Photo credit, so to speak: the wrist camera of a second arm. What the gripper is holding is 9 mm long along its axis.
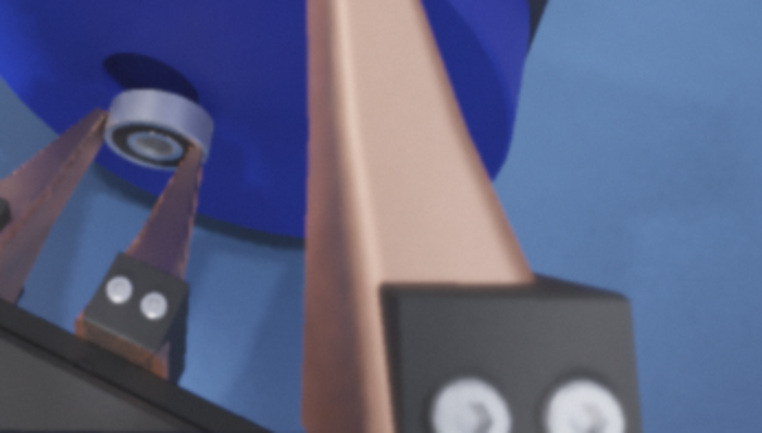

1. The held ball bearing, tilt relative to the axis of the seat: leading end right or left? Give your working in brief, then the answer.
Leading end at (162, 116)
10 mm back along its center line: (154, 150)
If it were straight, that would be at (148, 147)
The difference has a component of 6.4 px right
At about 3.88 px/mm, that's 6.4 / 3.88 = 1.6 mm
Its tail end leans asin(1.6 / 10) = 9° that way, so its leading end points left
=> Left
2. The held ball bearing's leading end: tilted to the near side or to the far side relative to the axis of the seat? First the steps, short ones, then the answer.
If it were straight, the held ball bearing would be seen about 59° from end-on
It's seen about 64° from end-on
Its tail end leans 64 - 59 = 5° to the far side, so its leading end points to the near side
=> Near side
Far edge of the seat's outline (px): (137, 113)
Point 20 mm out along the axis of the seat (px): (120, 150)
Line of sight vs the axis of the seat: 58 degrees
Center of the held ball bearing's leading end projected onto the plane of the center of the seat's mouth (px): (167, 104)
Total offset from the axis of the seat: 6.8 mm
